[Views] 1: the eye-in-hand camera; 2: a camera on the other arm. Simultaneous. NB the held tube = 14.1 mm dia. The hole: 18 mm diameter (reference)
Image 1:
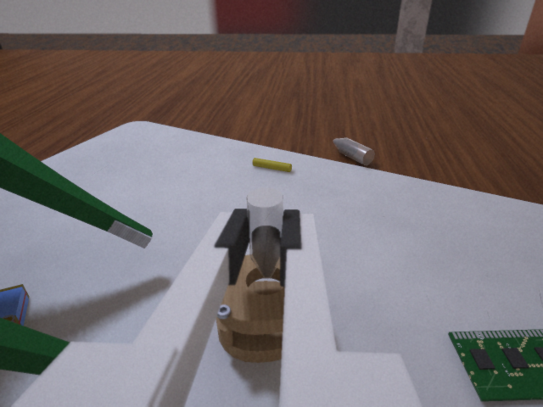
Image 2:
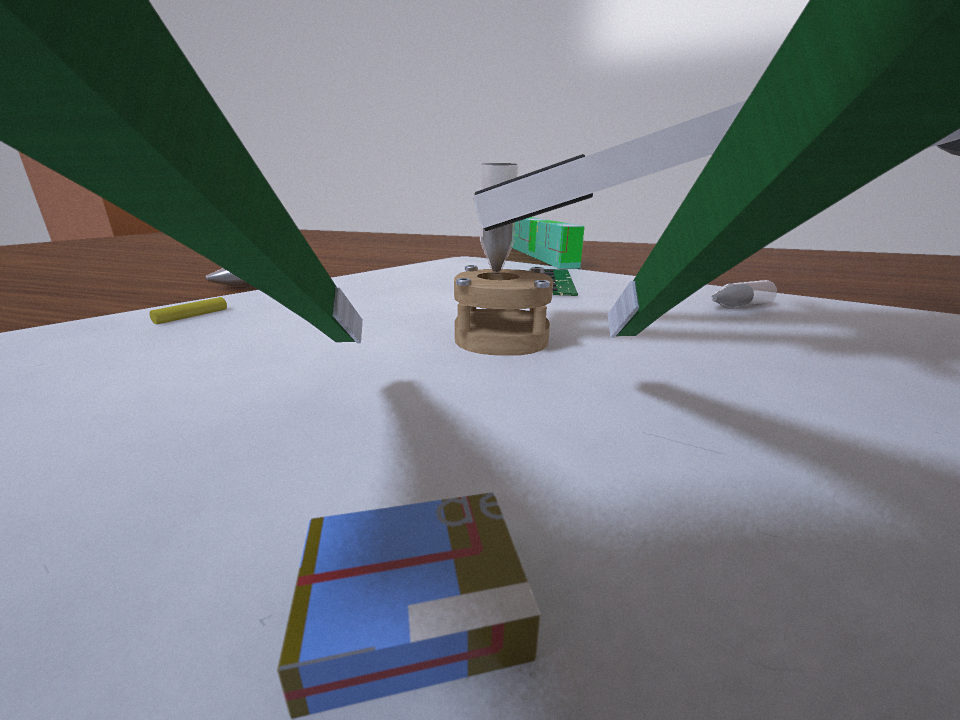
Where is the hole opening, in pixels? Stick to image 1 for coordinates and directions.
(266, 279)

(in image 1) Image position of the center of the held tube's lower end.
(267, 276)

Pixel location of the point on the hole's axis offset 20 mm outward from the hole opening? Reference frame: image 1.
(264, 244)

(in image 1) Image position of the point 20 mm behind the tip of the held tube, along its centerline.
(266, 241)

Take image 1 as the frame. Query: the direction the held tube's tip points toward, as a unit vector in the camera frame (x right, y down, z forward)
[0.02, 0.83, 0.55]

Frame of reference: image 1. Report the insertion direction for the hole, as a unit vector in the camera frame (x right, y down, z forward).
[0.02, 0.83, 0.55]

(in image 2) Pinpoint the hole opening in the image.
(498, 276)

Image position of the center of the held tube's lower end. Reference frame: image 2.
(496, 273)

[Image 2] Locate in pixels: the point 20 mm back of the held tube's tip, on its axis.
(497, 223)

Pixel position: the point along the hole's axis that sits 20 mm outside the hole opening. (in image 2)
(499, 226)

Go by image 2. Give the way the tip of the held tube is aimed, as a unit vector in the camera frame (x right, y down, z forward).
[-0.01, 0.93, 0.38]

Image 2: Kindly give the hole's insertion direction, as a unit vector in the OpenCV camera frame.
[-0.01, 0.93, 0.38]

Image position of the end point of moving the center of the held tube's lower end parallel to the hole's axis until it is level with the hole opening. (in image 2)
(496, 275)

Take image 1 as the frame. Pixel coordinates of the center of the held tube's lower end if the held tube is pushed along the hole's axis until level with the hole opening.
(267, 278)

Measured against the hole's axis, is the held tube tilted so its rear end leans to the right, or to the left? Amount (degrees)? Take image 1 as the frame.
0°
